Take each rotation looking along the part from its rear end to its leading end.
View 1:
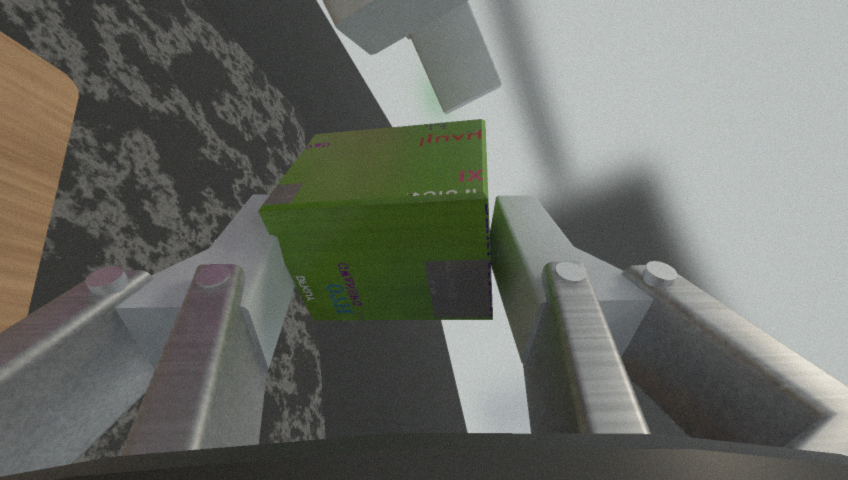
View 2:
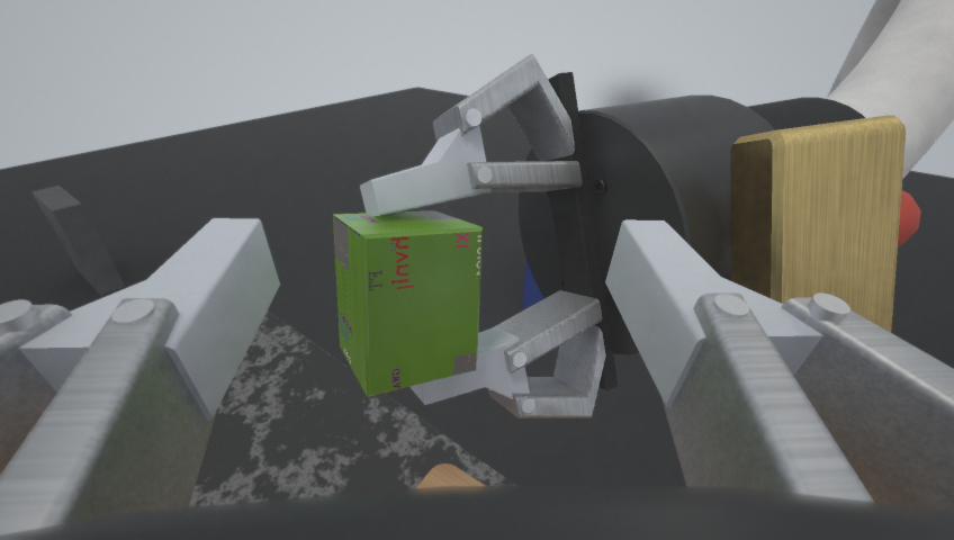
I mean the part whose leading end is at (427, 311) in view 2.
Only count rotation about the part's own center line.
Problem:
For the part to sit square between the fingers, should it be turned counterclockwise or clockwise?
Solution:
Clockwise
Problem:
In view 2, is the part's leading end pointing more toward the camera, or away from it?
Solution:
Toward
